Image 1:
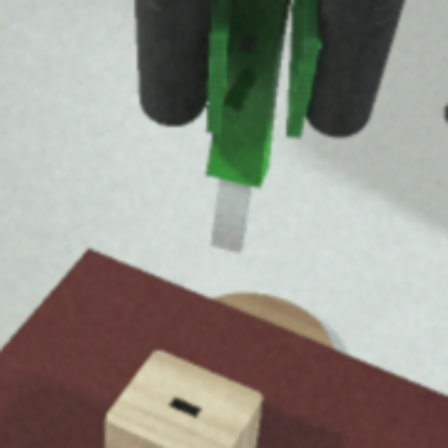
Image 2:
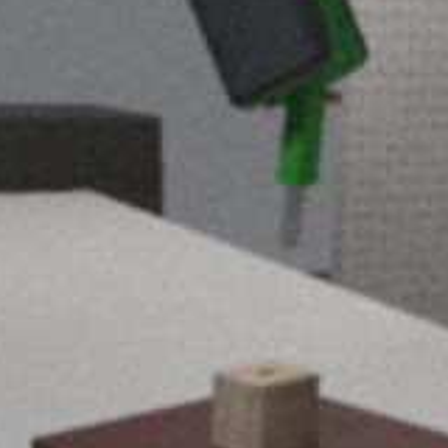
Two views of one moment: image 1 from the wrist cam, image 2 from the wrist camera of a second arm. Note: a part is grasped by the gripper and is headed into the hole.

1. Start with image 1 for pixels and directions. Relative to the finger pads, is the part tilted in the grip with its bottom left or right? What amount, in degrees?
left, 3°
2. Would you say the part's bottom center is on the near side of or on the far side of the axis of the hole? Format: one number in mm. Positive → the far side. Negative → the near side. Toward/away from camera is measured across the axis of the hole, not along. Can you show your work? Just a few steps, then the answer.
Image 1: bottom at (227, 246), hole at (185, 407)
Image 2: bottom at (289, 247), hole at (266, 372)
Let g be the gap along the axis, d the offset away from image 1's camera, and s the offset to the right in image 1
s ≈ 3.7 mm
In image 1 it looks 21.9 mm out along the axis: 0.65 g + 0.76 d - 0.01 s = 21.9
In image 2 it looks 24.6 mm out along the axis: 0.97 g - 0.1 d - 0.23 s = 24.6
Solving: g = 26.8 mm, d = 5.9 mm
Answer: 5.9
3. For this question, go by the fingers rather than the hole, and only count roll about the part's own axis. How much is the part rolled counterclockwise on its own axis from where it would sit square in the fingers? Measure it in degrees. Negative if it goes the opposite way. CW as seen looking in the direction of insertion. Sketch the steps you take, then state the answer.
Across its bottom, its midline runs from (211, 242) to (242, 249)
Square in the fingers, that would run from (211, 244) to (243, 247)
So it's rolled about 13° clockwise
Answer: -13
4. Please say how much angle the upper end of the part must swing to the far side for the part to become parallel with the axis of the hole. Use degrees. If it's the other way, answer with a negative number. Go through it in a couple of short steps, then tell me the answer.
Bottom at (227, 246)
30 mm back along its center line: (253, 55)
If it were straight, that would be at (245, 68)
The difference has a component of 15.5 px to the far side
At about 4.77 px/mm, that's 15.5 / 4.77 = 3.2 mm
Its upper end leans asin(3.2 / 30) = 6° that way, so its bottom points to the near side
Answer: -6
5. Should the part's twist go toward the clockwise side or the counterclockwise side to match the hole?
clockwise
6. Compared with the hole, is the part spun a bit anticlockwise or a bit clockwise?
anticlockwise
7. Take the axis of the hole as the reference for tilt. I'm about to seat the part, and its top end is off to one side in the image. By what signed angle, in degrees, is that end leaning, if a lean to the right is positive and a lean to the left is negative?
2°
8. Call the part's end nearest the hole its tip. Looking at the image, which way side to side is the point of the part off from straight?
Left
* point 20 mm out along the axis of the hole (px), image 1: (193, 310)
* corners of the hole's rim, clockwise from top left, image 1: (174, 396), (202, 408), (196, 418), (167, 405)
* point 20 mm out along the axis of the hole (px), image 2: (268, 277)
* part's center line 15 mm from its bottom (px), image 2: (298, 168)
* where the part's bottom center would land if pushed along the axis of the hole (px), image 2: (285, 380)
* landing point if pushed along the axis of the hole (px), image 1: (213, 378)
